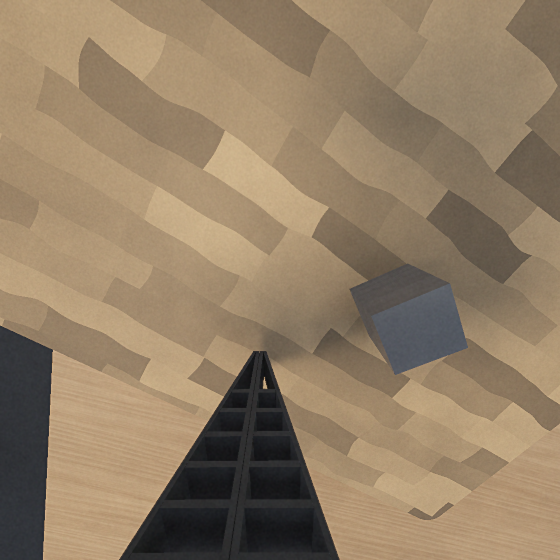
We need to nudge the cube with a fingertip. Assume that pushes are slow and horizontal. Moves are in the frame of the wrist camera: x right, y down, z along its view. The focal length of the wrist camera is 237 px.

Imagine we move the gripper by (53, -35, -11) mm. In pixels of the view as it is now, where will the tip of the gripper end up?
(382, 290)

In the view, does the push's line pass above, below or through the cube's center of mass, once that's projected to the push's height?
Above it

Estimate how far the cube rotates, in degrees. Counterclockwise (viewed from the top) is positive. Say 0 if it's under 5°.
-36
